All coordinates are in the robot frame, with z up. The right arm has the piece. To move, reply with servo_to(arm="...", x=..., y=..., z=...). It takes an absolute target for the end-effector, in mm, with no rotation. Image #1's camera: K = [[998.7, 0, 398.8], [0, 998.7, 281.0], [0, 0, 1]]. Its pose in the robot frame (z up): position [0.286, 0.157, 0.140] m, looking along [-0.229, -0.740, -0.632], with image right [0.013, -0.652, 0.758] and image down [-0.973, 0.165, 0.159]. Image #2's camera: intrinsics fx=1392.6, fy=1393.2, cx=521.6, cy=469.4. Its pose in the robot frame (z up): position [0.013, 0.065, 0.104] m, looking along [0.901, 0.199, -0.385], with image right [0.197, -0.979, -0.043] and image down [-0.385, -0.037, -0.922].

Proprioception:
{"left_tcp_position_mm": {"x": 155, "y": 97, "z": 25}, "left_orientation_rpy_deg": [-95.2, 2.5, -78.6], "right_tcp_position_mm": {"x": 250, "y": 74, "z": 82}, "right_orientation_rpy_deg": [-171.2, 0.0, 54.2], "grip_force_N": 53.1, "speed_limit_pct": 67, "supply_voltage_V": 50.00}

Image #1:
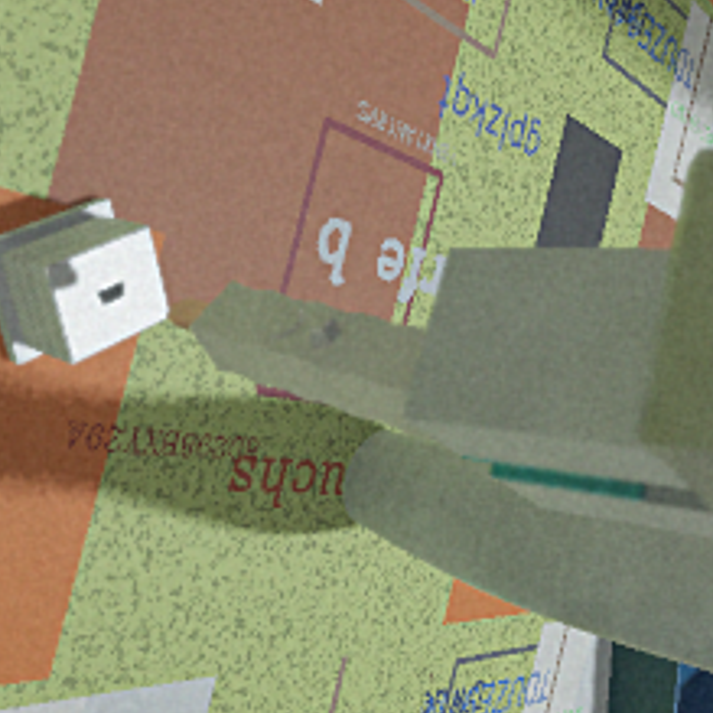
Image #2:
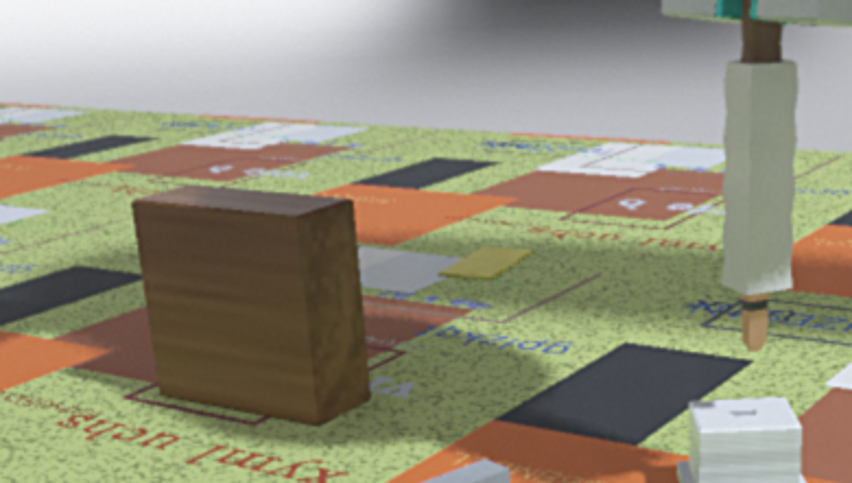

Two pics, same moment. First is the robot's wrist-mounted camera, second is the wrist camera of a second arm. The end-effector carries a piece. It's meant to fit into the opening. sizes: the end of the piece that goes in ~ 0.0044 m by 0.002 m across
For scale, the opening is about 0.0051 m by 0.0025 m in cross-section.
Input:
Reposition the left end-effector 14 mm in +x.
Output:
servo_to(arm="left", x=169, y=97, z=25)
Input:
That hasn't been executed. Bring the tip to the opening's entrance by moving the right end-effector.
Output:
servo_to(arm="right", x=251, y=76, z=70)
